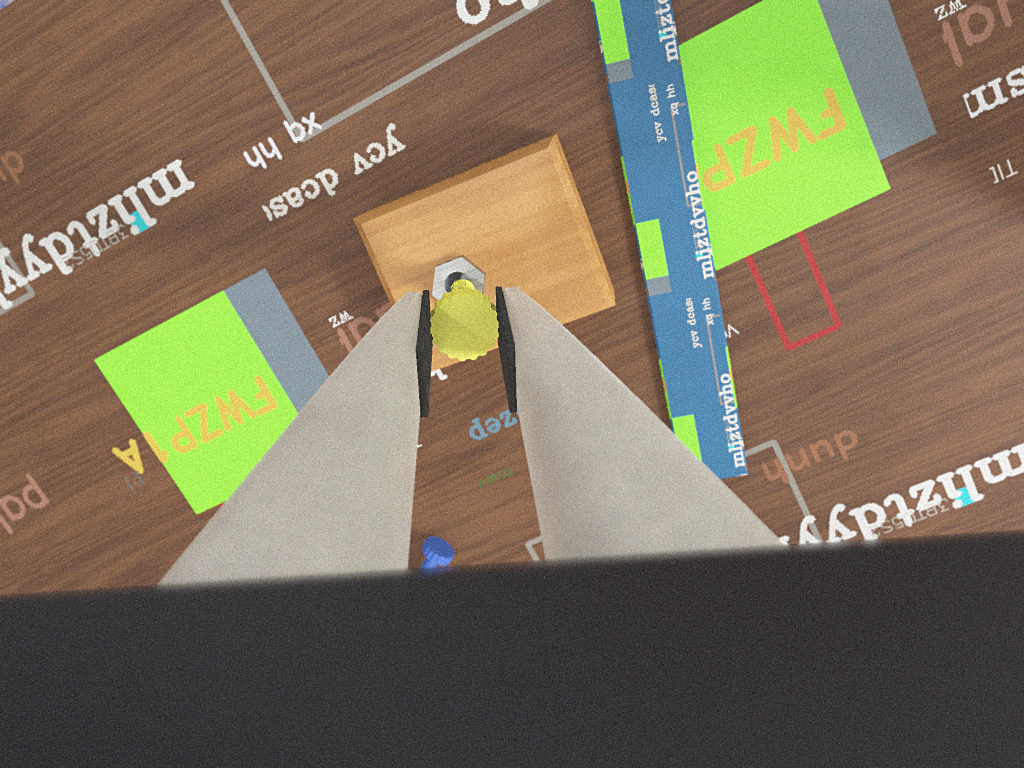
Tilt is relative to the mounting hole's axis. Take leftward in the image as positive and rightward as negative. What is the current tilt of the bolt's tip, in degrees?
9°
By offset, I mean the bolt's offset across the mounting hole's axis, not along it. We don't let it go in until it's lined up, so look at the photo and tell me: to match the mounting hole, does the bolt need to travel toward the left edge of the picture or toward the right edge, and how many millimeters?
Toward the left edge, 2.4 mm
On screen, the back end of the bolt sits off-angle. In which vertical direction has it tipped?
Down
